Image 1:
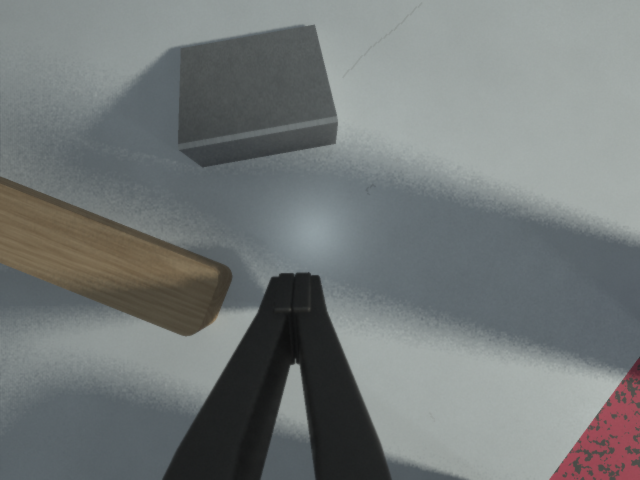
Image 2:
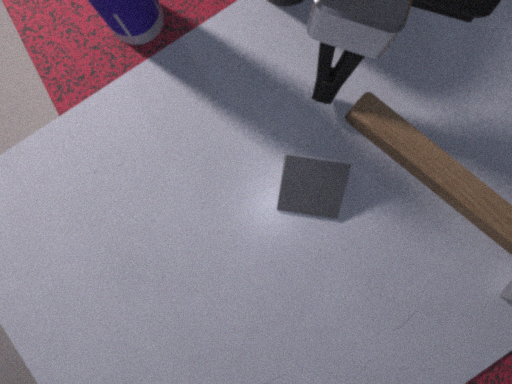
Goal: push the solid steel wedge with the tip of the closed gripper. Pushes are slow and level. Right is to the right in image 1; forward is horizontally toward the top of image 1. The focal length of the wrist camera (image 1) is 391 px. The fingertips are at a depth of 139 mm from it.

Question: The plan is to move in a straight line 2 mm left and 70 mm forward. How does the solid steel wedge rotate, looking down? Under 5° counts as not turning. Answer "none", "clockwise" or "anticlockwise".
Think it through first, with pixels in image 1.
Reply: The push goes from [296, 298] to [290, 106].
In image 1, it goes mostly up.
The center of mass is at [258, 104]. Projected to the push's height, it's at [255, 97].
The push's line passes right of the center of mass.
Pushing up, right of the center of mass, turns it counterclockwise.
Answer: anticlockwise

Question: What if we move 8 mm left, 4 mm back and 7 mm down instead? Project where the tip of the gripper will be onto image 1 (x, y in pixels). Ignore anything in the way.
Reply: [276, 307]
